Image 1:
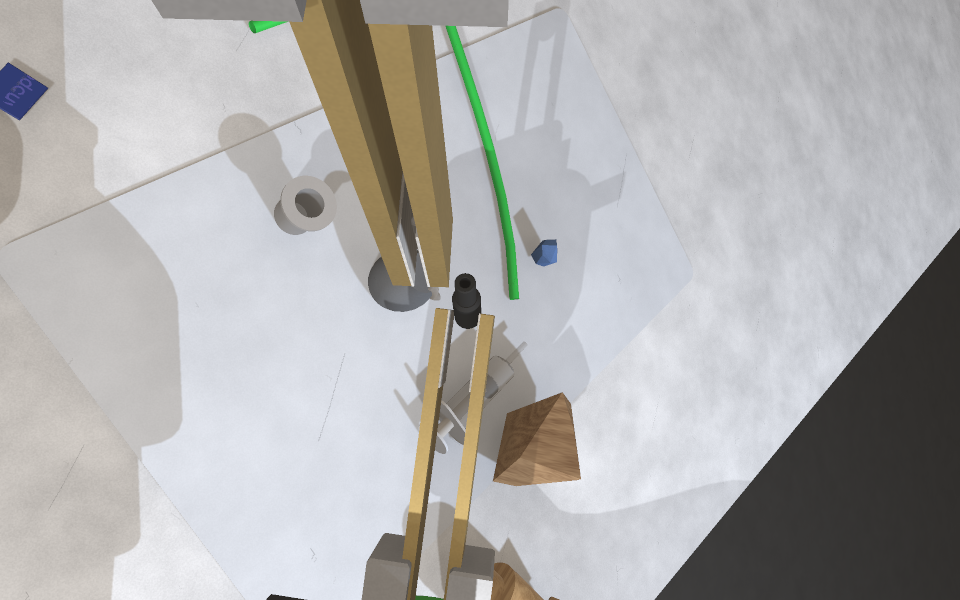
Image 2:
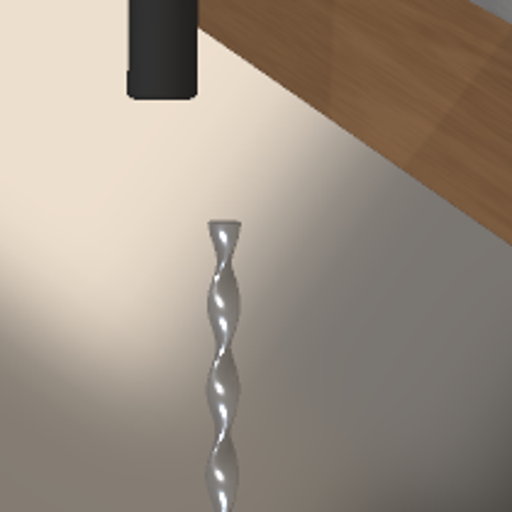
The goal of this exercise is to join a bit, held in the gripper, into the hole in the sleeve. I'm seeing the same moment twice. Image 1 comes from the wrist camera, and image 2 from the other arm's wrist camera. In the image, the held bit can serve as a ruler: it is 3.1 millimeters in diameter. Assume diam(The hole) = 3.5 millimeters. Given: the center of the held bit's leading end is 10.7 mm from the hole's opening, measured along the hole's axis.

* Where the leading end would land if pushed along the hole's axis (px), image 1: (438, 310)
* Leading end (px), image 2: (224, 221)
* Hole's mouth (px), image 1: (465, 282)
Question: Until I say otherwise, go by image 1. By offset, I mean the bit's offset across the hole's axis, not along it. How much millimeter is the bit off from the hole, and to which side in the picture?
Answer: 10 mm to the left
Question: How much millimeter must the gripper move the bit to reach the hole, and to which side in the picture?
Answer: 10 mm to the right
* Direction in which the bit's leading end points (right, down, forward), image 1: [0.01, 0.34, 0.94]
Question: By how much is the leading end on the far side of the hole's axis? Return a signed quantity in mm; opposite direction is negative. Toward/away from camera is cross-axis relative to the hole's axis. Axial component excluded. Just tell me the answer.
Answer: -8
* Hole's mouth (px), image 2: (162, 98)
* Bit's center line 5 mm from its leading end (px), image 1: (434, 292)
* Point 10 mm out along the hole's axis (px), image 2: (161, 200)
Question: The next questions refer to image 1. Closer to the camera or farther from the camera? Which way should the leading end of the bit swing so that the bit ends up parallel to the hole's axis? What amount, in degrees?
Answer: 0°
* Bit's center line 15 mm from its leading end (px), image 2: (222, 386)
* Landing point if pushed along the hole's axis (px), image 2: (225, 104)
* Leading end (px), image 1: (435, 298)
